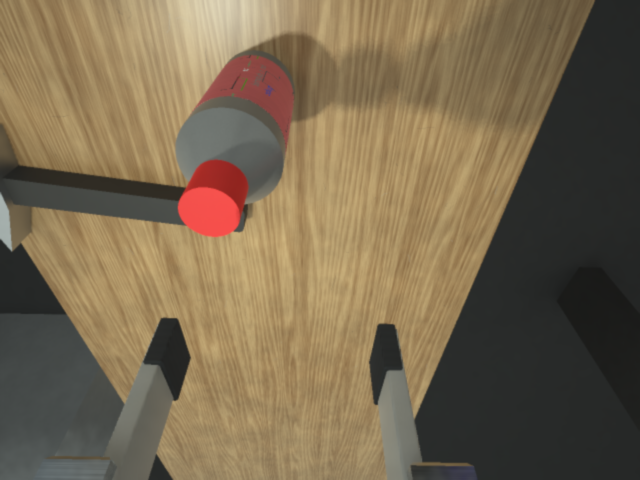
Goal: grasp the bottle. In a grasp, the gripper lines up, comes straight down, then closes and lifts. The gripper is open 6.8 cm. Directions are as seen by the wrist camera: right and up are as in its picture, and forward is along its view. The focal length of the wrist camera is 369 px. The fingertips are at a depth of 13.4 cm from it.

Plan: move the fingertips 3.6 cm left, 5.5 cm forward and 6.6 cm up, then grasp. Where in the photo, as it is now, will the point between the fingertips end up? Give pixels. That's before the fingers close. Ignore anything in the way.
(221, 182)

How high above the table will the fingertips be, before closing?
14.4 cm

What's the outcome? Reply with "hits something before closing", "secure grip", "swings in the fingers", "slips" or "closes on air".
secure grip

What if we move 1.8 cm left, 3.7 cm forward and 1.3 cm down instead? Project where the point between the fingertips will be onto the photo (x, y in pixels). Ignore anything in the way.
(250, 347)

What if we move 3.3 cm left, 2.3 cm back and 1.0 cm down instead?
(161, 394)

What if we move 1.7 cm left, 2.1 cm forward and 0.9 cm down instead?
(245, 349)

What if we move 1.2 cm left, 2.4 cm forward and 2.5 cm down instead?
(258, 384)

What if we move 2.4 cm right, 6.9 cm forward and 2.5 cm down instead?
(337, 351)

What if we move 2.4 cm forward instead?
(285, 325)

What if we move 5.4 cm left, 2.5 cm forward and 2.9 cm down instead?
(160, 392)

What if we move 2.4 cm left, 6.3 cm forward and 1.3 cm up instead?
(248, 284)
